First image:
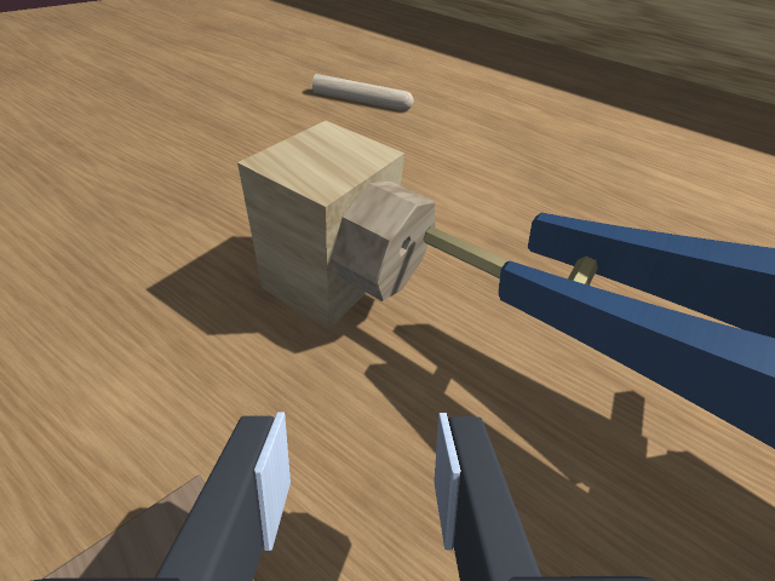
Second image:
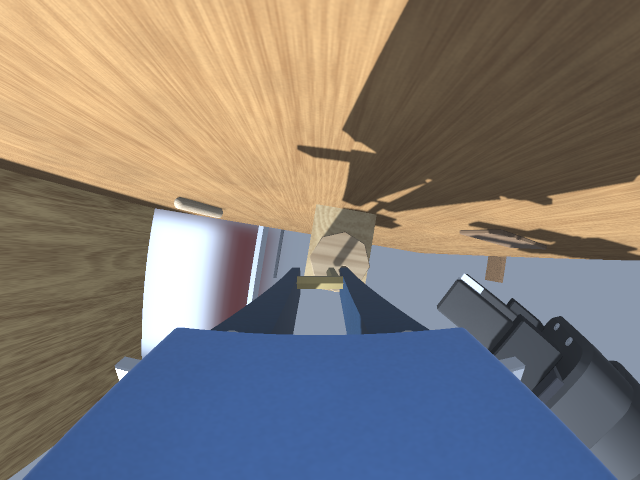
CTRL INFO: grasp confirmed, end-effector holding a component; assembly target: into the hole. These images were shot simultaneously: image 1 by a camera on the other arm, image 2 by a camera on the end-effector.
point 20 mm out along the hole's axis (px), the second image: (346, 273)
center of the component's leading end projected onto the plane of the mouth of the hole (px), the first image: (418, 230)
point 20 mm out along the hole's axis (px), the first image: (455, 271)
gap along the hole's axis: 3.6 mm
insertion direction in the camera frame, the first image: [-0.83, -0.46, 0.32]

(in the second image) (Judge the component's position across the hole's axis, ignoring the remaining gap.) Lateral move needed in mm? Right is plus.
8.7 mm
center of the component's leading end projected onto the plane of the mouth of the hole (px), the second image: (331, 271)
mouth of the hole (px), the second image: (344, 270)
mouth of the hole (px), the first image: (405, 246)
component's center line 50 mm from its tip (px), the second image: (335, 281)
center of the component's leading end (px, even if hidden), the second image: (331, 272)

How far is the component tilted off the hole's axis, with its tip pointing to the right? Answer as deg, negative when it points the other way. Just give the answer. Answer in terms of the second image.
0

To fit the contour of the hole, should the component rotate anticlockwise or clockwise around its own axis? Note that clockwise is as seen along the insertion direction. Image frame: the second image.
clockwise

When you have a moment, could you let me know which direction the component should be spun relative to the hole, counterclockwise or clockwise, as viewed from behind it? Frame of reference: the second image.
Clockwise
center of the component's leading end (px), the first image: (427, 234)
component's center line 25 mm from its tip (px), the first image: (491, 264)
